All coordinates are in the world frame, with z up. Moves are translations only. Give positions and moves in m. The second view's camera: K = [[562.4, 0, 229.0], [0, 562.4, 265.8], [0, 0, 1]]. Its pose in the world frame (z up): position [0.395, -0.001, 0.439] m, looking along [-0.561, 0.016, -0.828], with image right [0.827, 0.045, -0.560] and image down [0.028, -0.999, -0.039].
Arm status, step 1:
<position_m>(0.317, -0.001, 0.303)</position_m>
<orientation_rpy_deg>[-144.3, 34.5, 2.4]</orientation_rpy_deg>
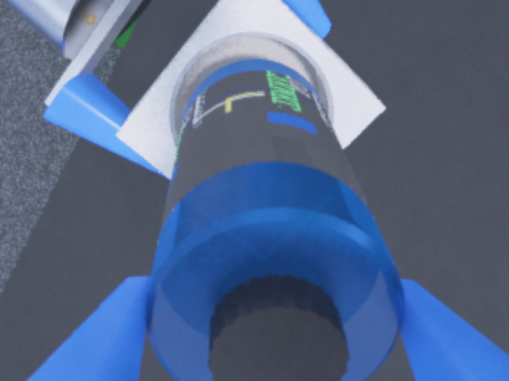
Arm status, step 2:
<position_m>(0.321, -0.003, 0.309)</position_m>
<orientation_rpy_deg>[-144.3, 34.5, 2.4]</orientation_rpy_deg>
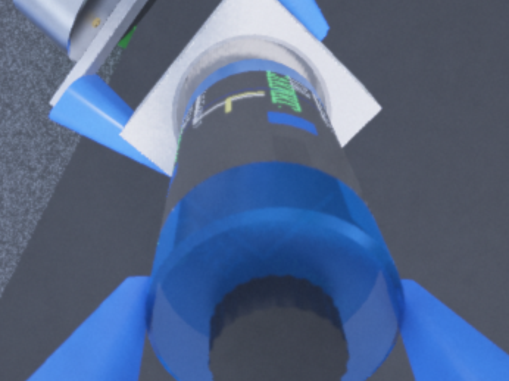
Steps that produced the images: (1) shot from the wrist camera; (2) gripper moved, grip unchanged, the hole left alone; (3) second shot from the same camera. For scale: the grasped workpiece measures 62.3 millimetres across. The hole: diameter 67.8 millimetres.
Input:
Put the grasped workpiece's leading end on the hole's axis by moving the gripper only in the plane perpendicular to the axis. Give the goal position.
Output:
(0.321, -0.001, 0.311)
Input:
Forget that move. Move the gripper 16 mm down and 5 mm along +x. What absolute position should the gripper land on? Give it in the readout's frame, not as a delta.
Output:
(0.326, -0.003, 0.293)
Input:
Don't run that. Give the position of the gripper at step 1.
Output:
(0.317, -0.001, 0.303)
